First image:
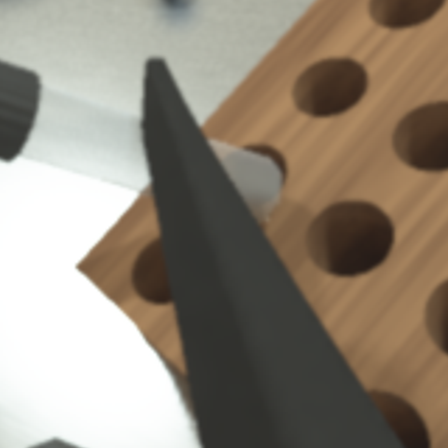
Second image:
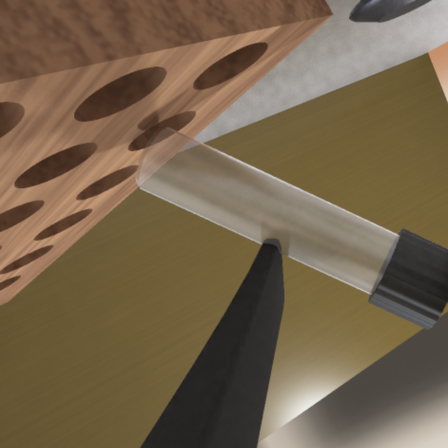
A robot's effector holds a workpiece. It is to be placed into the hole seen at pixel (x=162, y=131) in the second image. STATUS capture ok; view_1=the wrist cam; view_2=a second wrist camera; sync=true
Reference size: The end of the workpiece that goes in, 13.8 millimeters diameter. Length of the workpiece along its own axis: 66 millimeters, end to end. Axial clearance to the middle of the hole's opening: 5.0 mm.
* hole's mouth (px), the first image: (249, 175)
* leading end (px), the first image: (262, 193)
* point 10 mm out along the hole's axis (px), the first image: (232, 150)
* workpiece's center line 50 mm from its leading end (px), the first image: (34, 121)
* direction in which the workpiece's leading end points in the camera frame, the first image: [0.90, 0.29, 0.33]
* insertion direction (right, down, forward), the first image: [0.50, 0.58, 0.65]
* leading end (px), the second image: (151, 156)
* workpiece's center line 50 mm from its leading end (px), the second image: (374, 260)
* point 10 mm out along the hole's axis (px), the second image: (187, 171)
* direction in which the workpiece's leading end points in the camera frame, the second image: [-0.91, -0.42, -0.08]
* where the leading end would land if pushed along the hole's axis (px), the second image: (137, 134)
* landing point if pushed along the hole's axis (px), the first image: (270, 205)
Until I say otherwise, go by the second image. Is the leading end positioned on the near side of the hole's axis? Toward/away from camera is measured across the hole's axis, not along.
yes
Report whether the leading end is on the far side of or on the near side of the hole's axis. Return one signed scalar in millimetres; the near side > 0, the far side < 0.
8.0
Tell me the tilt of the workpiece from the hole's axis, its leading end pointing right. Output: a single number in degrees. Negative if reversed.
-33
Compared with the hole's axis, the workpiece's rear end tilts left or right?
right
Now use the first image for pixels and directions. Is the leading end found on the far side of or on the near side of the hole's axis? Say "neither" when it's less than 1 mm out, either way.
near side
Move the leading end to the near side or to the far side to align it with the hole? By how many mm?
far side, 9.3 mm
